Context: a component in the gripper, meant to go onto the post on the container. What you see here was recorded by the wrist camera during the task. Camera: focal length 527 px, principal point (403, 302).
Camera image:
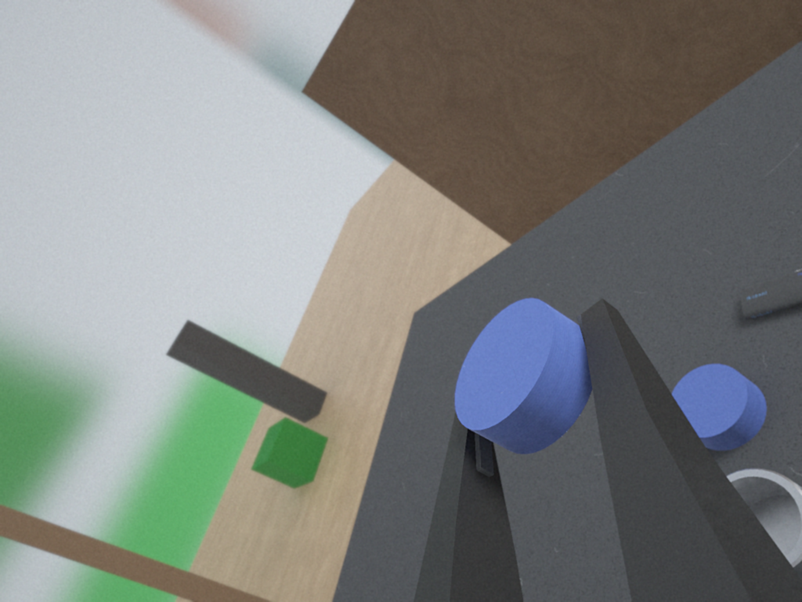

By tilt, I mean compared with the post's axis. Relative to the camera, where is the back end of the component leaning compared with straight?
Away from the camera
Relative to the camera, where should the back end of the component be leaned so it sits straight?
Toward the camera
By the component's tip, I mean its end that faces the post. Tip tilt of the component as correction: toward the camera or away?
As correction, the tip should be tilted 2° away from the camera.
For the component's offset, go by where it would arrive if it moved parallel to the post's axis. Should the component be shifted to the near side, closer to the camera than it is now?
Yes
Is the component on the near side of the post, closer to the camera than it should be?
No
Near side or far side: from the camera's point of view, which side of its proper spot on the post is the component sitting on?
Far side
